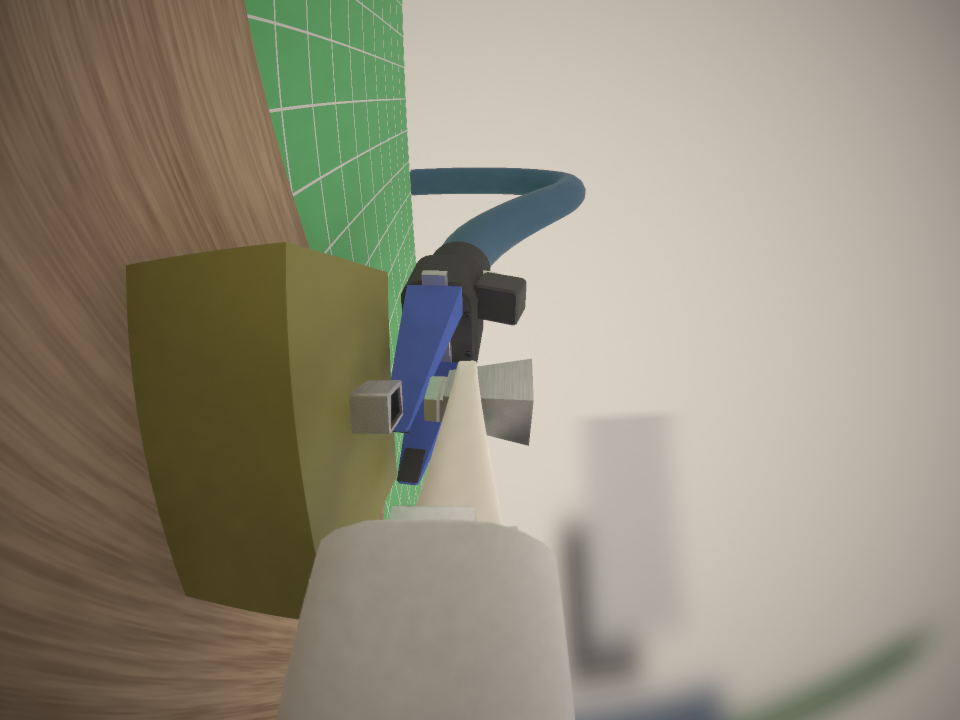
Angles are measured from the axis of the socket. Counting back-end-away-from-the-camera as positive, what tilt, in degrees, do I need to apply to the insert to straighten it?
3 degrees
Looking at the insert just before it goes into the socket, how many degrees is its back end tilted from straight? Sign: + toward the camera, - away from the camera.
+3°
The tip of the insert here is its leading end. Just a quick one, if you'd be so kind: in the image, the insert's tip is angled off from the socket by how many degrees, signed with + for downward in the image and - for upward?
-4°
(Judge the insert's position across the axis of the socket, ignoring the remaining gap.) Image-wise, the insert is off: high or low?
High
